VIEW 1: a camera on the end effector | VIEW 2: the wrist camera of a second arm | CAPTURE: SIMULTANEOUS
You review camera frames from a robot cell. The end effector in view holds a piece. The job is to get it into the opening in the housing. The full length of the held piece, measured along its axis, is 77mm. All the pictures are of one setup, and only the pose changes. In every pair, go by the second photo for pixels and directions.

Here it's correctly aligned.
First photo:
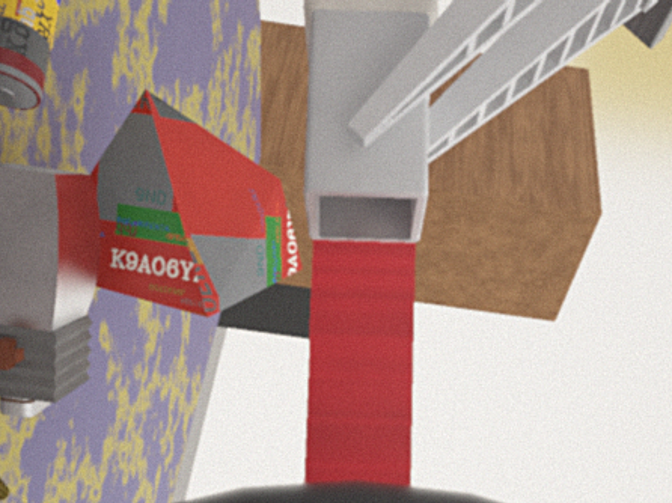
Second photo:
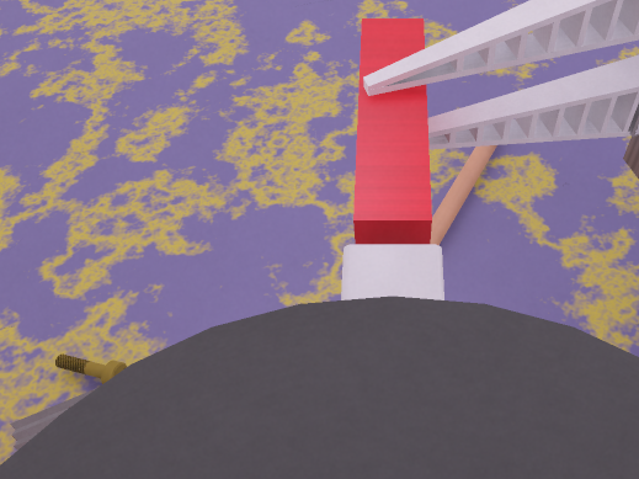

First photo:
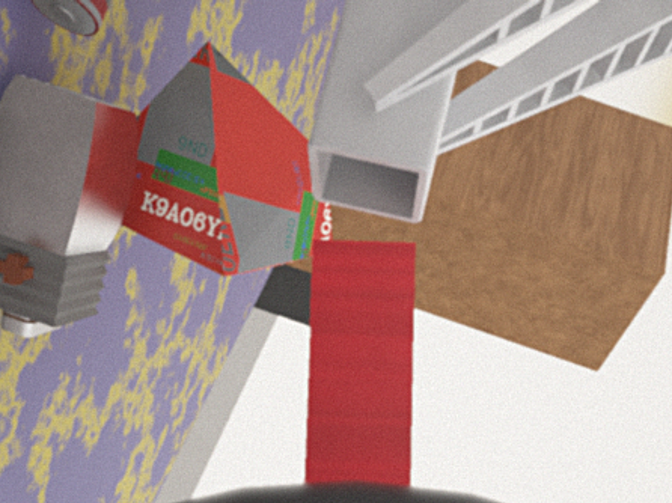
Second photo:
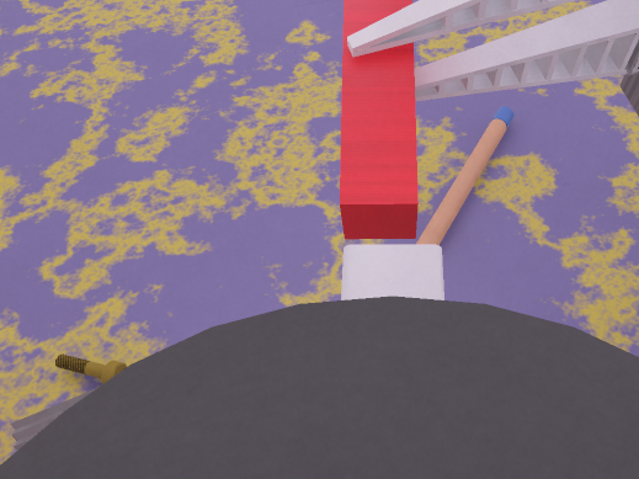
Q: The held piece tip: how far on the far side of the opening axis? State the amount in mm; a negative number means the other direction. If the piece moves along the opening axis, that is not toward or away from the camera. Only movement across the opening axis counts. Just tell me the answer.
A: -2.4
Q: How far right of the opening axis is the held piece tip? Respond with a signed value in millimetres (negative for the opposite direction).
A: -3.3
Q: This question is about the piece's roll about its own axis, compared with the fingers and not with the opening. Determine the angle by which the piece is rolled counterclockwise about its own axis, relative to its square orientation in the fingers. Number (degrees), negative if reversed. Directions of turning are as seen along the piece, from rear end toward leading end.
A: 0
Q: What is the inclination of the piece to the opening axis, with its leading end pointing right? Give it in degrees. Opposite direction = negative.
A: 1
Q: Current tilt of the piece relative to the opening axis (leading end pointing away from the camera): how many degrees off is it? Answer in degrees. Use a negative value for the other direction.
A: 12
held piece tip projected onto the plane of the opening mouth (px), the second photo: (379, 266)
